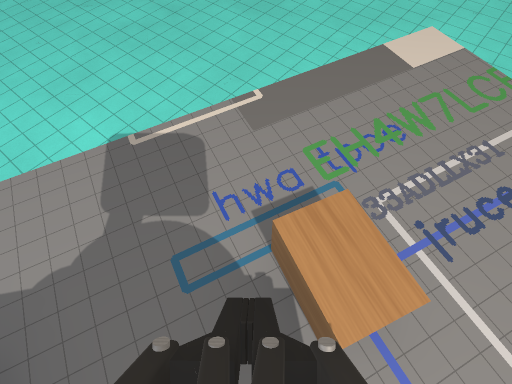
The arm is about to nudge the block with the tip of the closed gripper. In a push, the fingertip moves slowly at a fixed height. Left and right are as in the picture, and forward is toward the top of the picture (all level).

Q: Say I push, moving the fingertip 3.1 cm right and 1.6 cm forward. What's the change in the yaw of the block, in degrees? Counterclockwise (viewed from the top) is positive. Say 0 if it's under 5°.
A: 0

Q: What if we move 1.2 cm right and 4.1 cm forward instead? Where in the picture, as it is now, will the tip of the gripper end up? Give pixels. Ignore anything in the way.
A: (276, 219)

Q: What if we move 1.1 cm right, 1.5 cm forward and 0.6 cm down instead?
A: (276, 280)

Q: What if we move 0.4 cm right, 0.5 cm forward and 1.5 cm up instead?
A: (257, 293)

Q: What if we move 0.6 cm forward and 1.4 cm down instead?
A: (250, 307)

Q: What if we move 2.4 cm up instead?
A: (246, 301)
